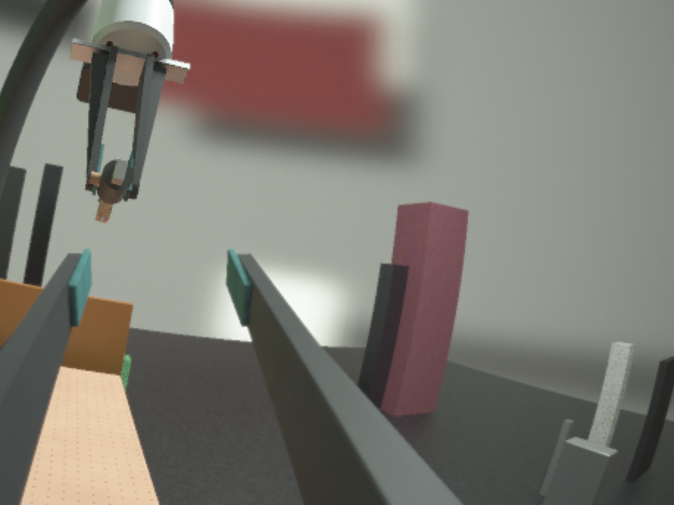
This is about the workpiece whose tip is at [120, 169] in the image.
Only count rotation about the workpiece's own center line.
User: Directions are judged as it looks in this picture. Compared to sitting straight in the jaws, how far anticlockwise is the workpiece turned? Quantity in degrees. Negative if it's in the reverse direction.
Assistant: -5
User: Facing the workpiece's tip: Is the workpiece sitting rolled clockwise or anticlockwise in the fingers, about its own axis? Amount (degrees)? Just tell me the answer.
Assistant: clockwise, 5 degrees
